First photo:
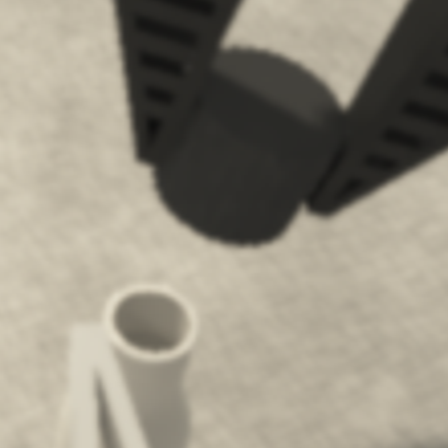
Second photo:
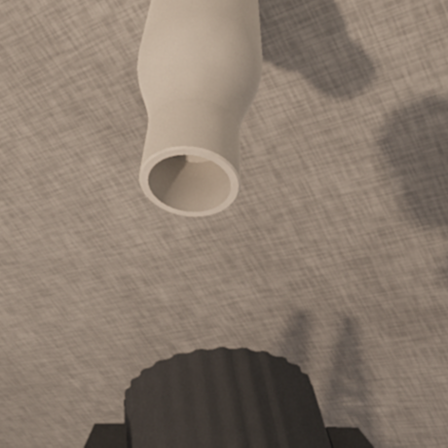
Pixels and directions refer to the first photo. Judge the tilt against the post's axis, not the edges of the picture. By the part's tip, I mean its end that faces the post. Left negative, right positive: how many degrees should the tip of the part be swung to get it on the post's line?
9.7°
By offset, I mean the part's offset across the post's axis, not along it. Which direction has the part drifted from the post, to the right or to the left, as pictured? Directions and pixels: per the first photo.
It has drifted to the right.
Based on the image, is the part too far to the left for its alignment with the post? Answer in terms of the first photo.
No
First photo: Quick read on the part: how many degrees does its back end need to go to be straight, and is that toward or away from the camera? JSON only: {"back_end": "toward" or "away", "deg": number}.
{"back_end": "toward", "deg": 4.5}
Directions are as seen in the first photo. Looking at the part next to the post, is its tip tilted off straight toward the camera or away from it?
Its tip is tilted off toward the camera.
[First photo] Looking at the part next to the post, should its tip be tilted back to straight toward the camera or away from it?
Its tip should be tilted back away from the camera.
